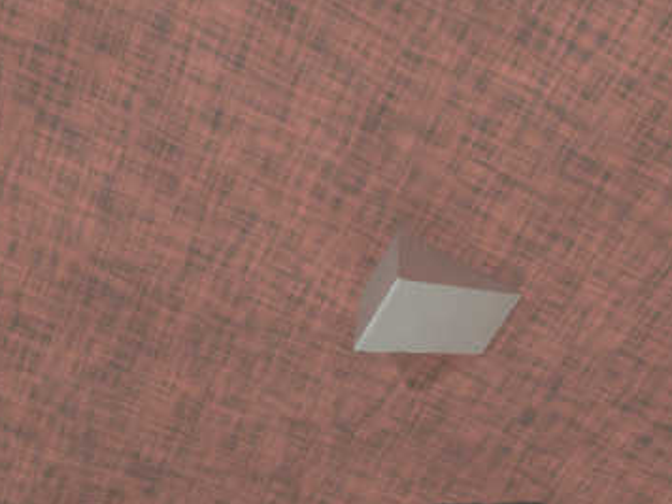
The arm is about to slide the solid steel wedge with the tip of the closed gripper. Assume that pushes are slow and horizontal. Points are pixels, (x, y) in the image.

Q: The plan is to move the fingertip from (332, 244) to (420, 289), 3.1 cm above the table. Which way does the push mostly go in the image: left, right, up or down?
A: right

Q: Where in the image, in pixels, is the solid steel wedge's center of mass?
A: (424, 300)

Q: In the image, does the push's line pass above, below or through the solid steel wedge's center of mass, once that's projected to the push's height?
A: Above it

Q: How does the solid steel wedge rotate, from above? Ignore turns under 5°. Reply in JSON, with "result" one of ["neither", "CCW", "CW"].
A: {"result": "CW"}
